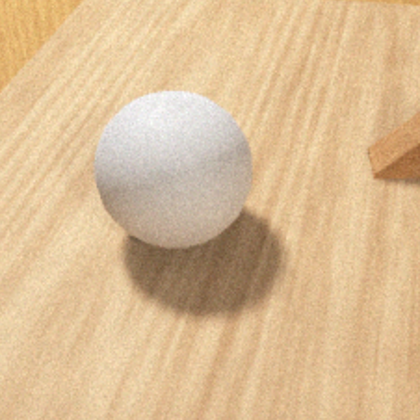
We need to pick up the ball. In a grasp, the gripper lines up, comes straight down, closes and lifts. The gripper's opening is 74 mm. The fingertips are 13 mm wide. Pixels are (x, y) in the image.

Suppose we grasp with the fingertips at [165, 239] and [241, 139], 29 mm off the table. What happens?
It's held firmly, and lifts cleanly.
